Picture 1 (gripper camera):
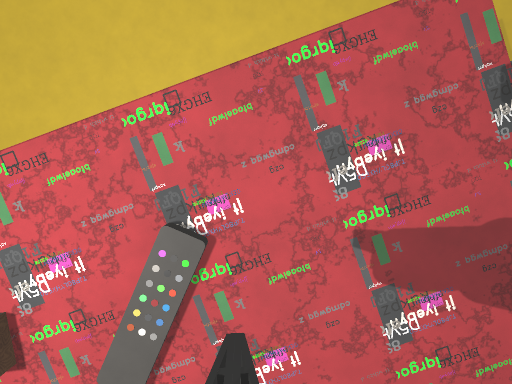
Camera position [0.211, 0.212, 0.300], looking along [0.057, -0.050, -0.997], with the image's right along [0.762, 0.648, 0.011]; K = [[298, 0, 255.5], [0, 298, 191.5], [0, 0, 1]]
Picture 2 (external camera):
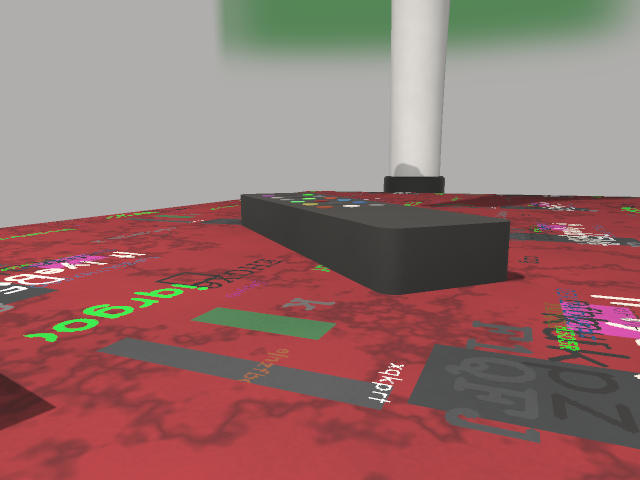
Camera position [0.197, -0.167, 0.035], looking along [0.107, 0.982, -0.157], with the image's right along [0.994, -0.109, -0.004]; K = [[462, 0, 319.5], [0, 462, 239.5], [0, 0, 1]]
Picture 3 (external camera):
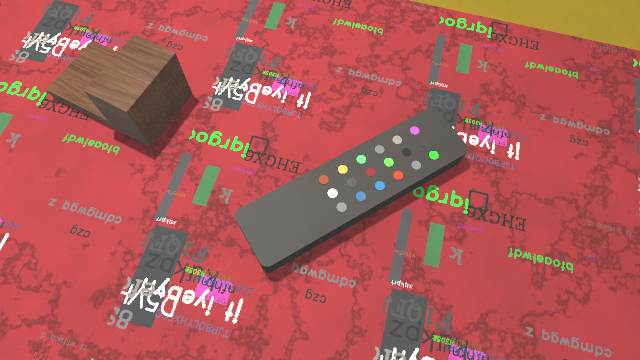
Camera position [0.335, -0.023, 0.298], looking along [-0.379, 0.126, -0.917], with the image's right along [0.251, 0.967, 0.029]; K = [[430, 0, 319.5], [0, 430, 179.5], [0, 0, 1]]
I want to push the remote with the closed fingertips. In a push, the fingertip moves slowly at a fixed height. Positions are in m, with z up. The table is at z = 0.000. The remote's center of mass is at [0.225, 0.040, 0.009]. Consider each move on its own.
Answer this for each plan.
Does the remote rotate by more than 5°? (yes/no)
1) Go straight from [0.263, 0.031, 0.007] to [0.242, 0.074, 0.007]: no
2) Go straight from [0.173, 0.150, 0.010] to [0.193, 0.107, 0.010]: no
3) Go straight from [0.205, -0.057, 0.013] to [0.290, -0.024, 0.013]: yes
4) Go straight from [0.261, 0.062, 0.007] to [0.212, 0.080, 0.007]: yes
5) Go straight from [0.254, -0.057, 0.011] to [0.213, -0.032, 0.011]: yes
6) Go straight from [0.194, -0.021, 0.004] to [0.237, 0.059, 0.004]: yes
